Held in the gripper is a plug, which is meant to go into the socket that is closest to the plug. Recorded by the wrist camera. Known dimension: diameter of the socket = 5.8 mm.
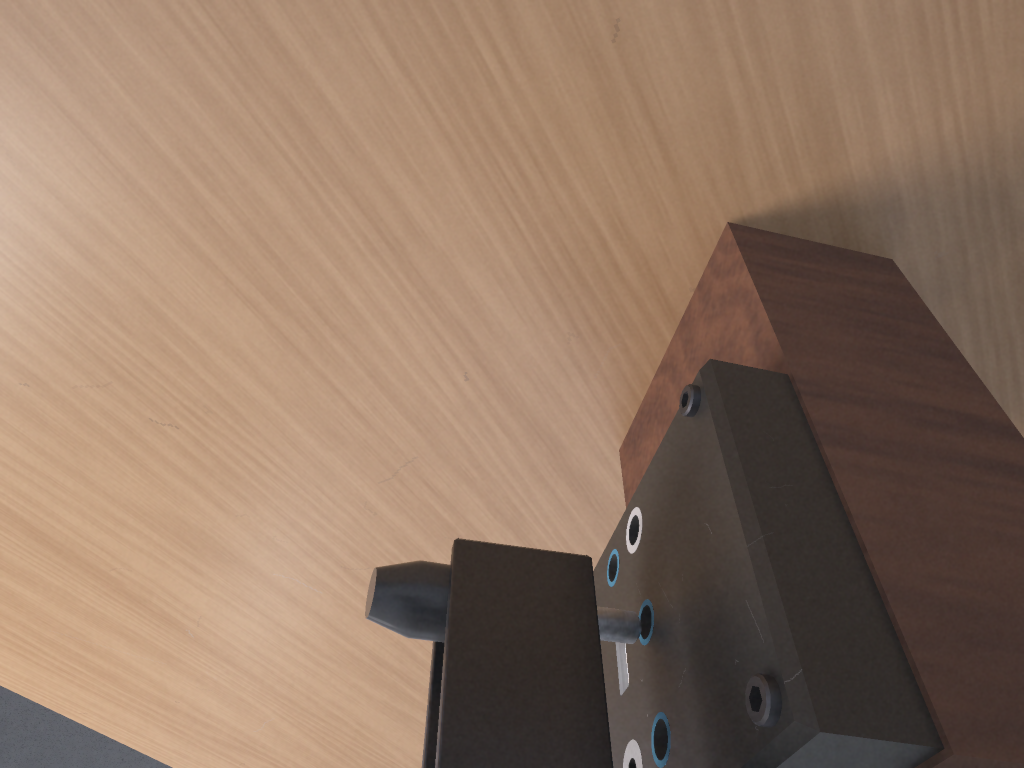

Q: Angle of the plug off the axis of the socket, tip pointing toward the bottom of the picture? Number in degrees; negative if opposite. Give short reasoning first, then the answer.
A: Tip at [636, 628]
30 mm back along its center line: [473, 606]
If it were straight, that would be at [468, 603]
The difference has a component of 2.2 px toward the bottom of the picture
At about 6.26 px/mm, that's 2.2 / 6.26 = 0.4 mm
Its tail end leans asin(0.4 / 30) = 1° that way, so its tip points toward the top of the picture
=> -1
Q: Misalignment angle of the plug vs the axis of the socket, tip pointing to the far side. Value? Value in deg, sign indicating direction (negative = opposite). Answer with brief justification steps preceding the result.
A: If it were straight, the plug would be seen about 70° from end-on
It's seen about 62° from end-on
Its tail end leans 70 - 62 = 8° to the near side, so its tip points to the far side
=> 8
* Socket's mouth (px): [645, 622]
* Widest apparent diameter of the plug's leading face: 23 px
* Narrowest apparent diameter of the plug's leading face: 10 px
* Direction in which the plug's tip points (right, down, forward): [0.94, 0.21, 0.26]
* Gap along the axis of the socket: 1.3 mm
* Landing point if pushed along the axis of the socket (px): [643, 629]
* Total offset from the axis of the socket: 1.6 mm
